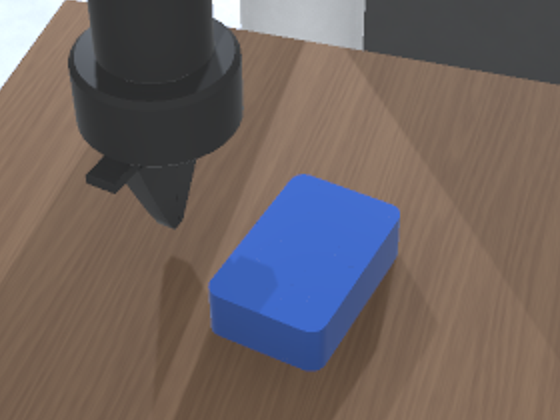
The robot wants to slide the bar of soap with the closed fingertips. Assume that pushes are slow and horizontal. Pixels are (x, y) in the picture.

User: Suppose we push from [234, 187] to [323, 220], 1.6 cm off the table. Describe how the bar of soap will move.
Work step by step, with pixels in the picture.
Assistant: In the picture, it goes mostly right.
The center of mass is at [307, 268].
The push's line passes above the center of mass.
Pushing right, above the center of mass, turns it clockwise.
Answer: It slides, and turns clockwise by about 20° (seen from above).
